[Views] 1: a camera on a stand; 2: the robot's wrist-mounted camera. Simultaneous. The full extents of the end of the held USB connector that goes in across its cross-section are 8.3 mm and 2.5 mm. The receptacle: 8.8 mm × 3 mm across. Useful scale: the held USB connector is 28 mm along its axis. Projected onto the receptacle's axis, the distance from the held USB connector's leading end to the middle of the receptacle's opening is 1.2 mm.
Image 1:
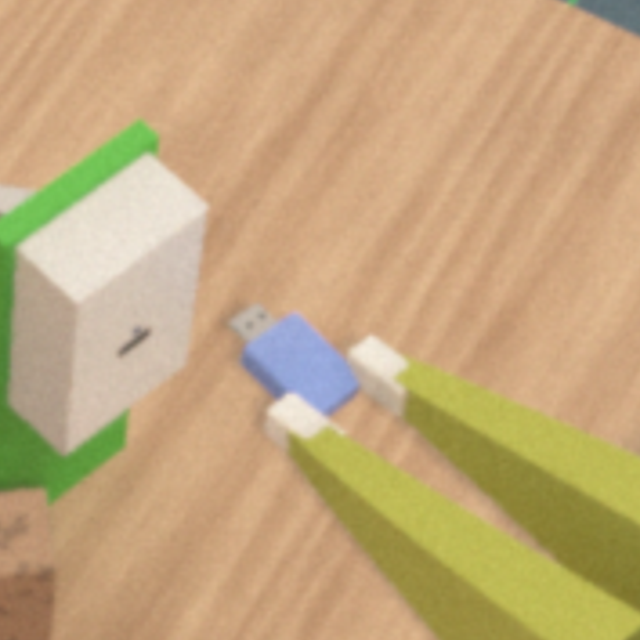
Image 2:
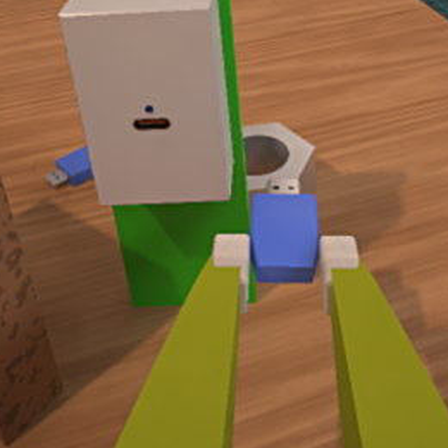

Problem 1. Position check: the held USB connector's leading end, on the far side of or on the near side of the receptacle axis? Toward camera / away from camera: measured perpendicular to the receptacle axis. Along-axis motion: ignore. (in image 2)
far side
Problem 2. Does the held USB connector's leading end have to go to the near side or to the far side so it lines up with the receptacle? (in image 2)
near side
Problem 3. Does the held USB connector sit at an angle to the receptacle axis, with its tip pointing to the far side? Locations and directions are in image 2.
no
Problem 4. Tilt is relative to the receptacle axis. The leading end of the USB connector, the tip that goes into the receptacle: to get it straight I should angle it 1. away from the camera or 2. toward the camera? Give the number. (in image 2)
1
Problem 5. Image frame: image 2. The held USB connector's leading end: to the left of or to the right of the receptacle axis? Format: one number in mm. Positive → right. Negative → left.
33.3
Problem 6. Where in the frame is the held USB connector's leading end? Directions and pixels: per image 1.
(243, 313)
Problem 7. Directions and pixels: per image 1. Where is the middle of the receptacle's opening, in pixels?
(134, 342)
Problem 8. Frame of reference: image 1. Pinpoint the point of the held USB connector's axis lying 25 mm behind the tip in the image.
(328, 397)
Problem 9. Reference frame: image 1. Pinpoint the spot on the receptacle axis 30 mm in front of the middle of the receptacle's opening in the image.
(241, 442)
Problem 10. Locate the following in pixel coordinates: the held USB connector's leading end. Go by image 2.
(283, 182)
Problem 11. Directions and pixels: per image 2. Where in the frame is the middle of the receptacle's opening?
(151, 124)
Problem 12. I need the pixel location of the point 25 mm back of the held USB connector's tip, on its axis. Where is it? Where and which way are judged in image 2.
(284, 264)
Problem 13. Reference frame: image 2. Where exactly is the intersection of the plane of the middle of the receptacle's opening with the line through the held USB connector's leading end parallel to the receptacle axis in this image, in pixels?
(283, 179)
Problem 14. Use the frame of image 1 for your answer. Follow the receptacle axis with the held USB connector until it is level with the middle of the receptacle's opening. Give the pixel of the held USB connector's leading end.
(239, 309)
